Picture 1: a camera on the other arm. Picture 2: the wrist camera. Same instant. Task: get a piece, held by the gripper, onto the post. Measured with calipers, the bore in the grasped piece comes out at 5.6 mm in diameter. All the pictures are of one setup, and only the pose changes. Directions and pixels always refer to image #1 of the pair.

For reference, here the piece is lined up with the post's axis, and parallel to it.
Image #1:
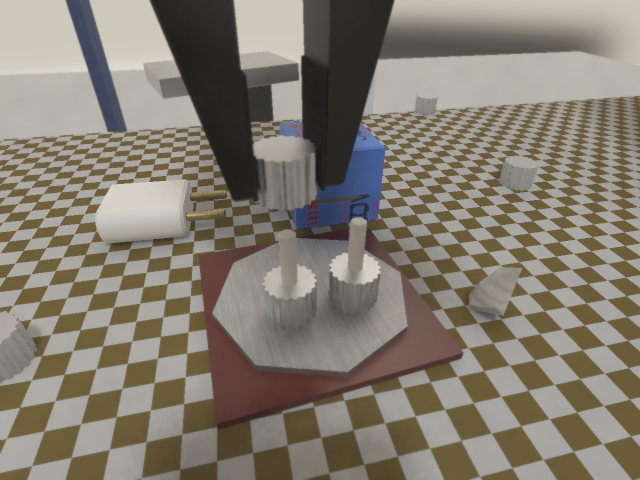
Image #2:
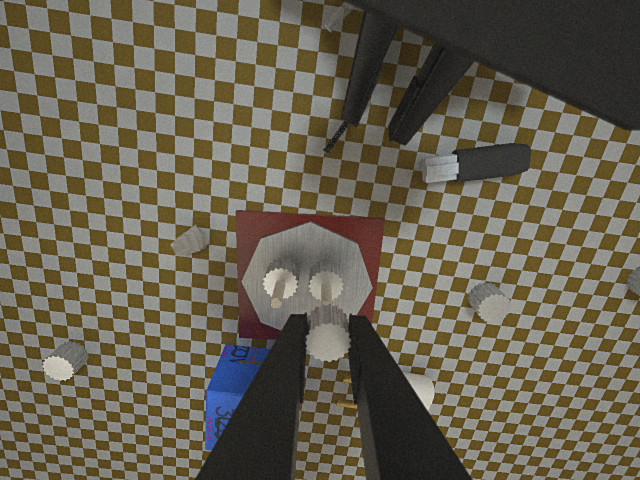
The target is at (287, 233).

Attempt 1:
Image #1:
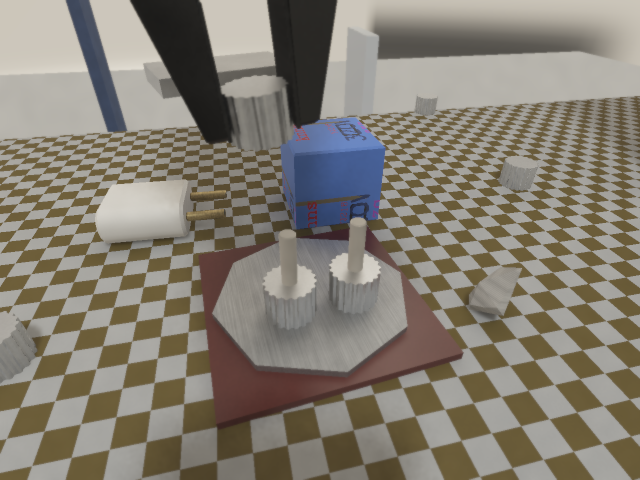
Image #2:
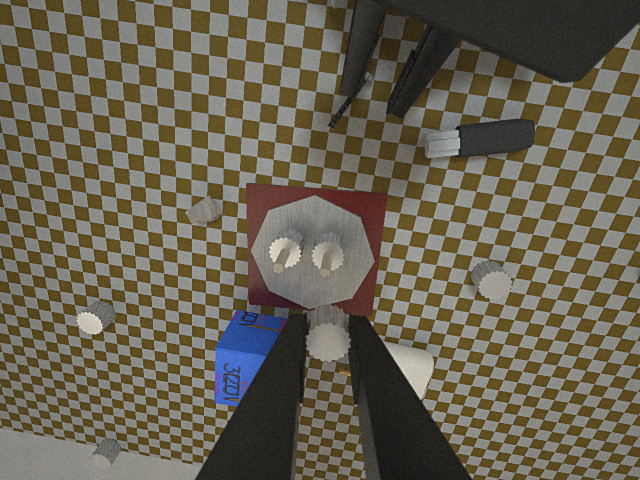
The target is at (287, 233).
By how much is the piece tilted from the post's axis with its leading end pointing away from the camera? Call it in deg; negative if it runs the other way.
3

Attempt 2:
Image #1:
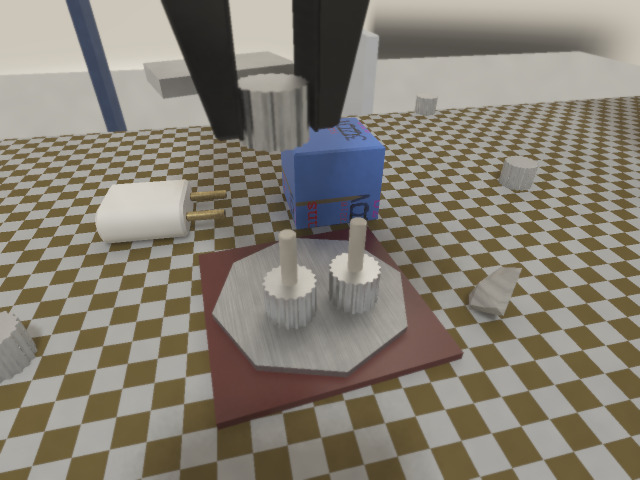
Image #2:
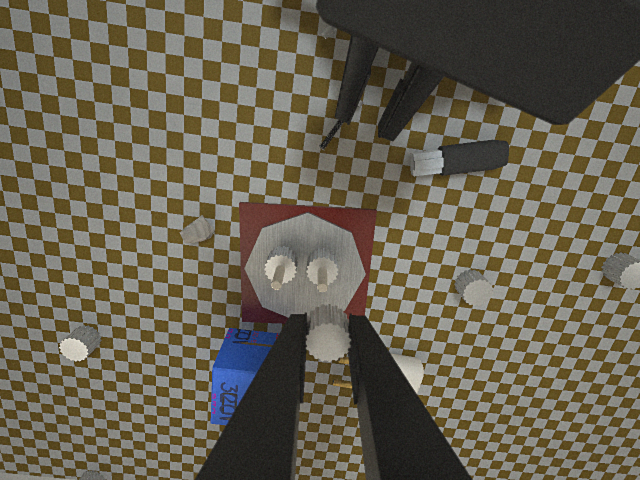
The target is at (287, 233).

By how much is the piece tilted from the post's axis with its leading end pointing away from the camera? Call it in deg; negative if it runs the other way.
0

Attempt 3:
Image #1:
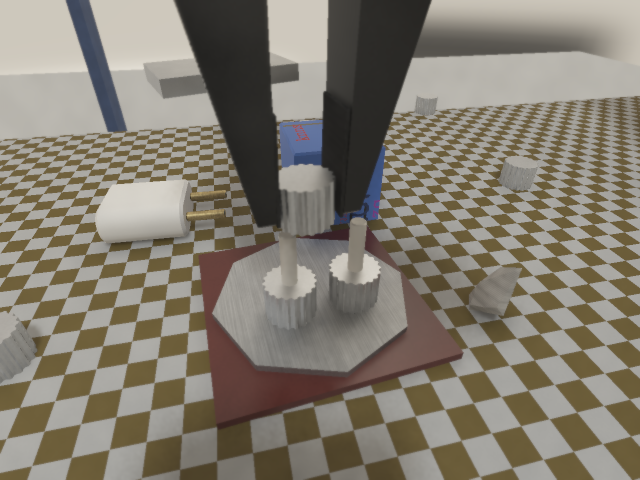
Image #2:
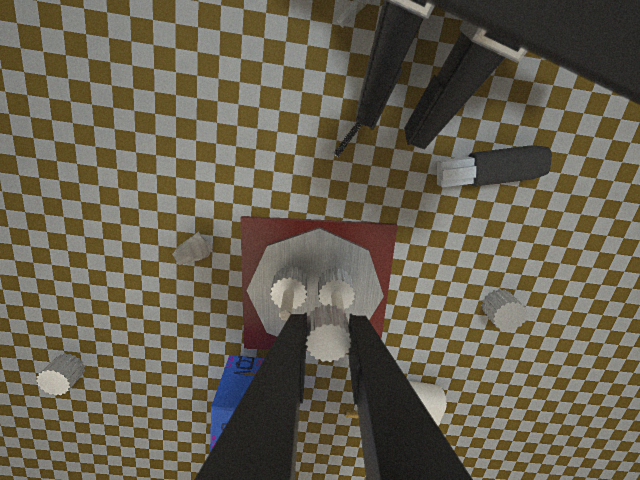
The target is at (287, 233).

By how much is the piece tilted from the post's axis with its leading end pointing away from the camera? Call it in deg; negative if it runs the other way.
0

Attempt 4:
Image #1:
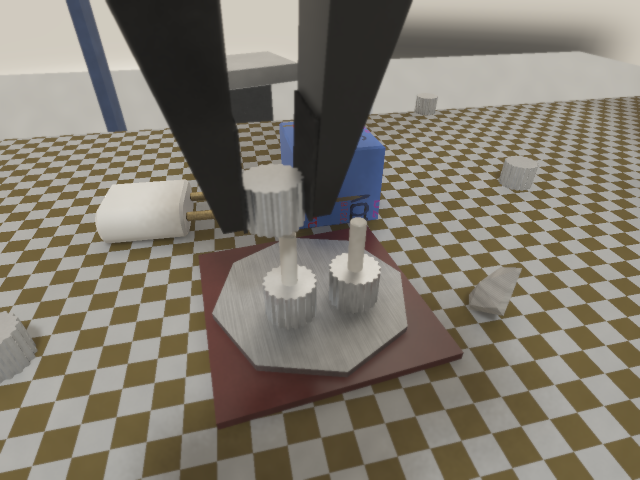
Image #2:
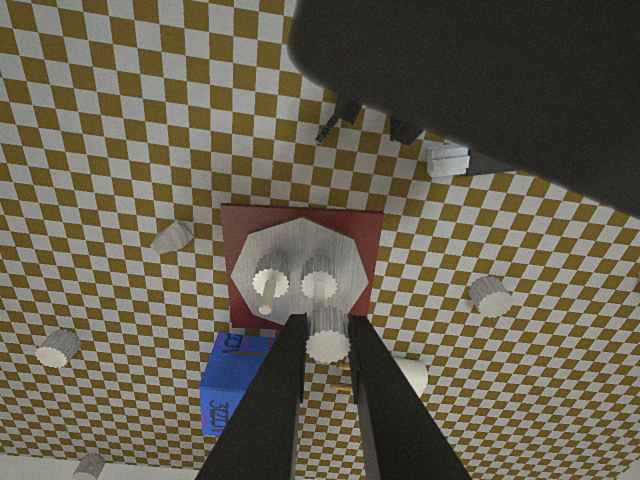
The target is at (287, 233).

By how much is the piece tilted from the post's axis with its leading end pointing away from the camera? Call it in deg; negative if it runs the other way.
0

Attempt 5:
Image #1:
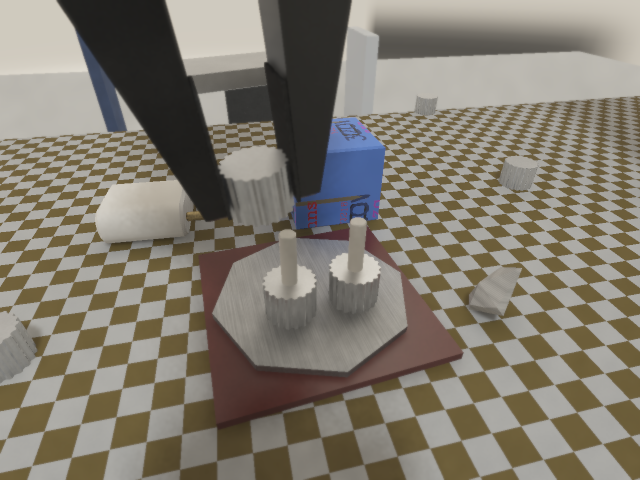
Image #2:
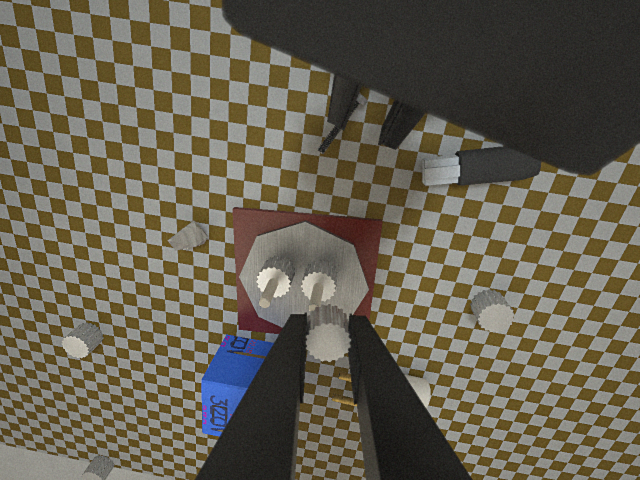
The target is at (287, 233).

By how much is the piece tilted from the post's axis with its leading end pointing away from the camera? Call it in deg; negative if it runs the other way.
5
